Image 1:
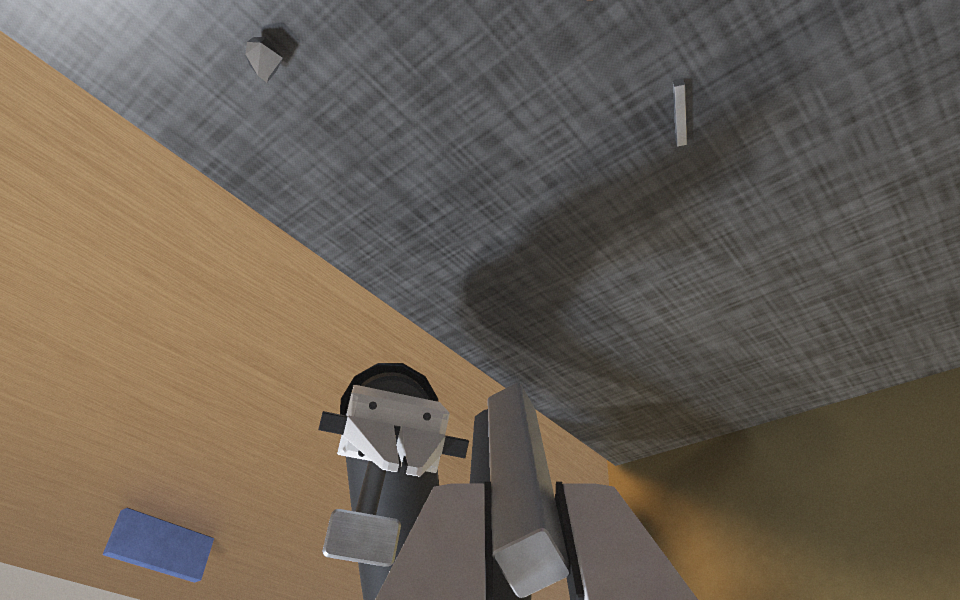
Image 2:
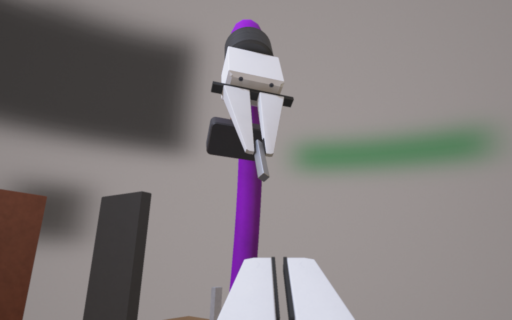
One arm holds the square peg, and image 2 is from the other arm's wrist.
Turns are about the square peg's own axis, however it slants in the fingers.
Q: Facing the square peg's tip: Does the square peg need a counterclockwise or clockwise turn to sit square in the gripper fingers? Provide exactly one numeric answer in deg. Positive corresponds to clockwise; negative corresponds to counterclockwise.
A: -28.9
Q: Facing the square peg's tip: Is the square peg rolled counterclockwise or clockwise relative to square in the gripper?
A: clockwise
